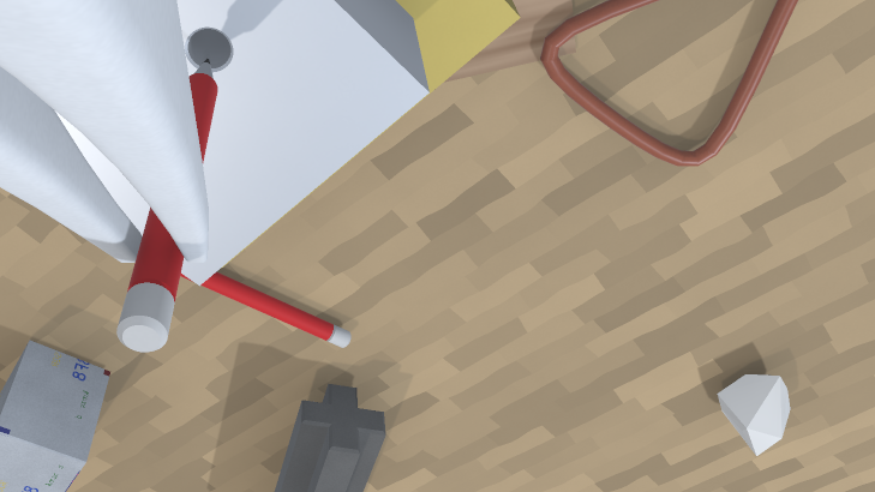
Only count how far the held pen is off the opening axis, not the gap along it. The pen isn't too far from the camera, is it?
Yes, it is.

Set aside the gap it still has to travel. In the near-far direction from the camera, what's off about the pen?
It's too far from the camera.
